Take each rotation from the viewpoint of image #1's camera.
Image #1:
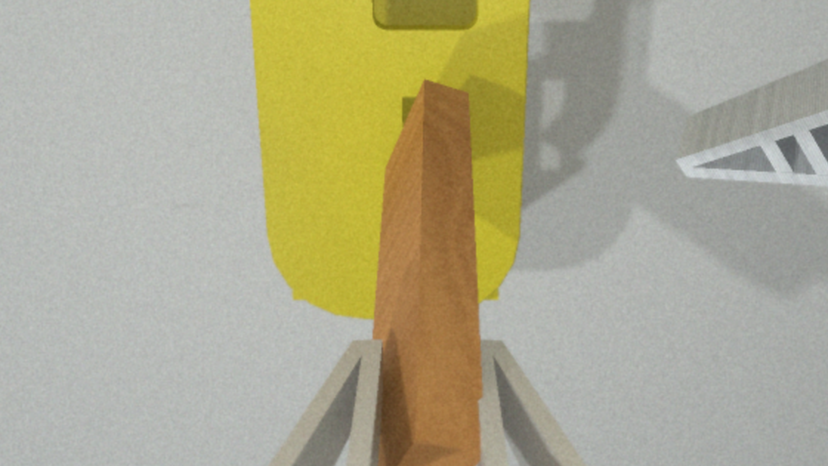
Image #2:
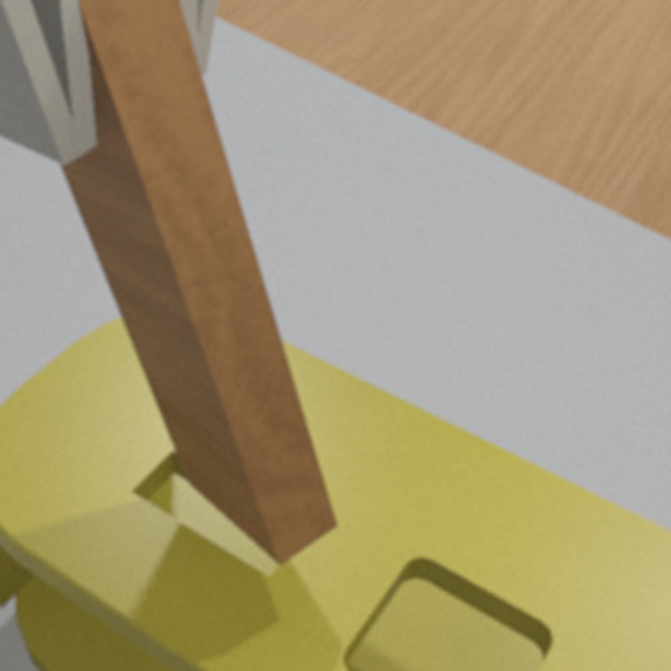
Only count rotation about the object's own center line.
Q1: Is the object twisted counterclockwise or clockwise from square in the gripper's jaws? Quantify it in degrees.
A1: Clockwise, 20°
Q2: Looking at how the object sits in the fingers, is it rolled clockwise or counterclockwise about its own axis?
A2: Clockwise
